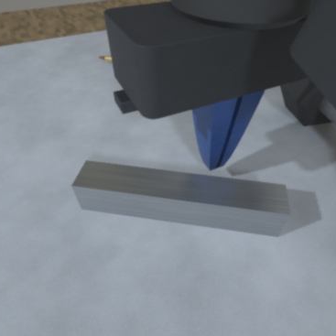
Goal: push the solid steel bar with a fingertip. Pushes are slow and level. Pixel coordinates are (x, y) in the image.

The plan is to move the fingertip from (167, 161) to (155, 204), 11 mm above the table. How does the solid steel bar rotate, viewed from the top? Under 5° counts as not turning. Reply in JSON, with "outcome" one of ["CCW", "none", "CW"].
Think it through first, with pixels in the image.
In the image, it goes mostly down.
The center of mass is at (179, 197).
The push's line passes left of the center of mass.
Pushing down, left of the center of mass, turns it counterclockwise.
Answer: {"outcome": "CCW"}
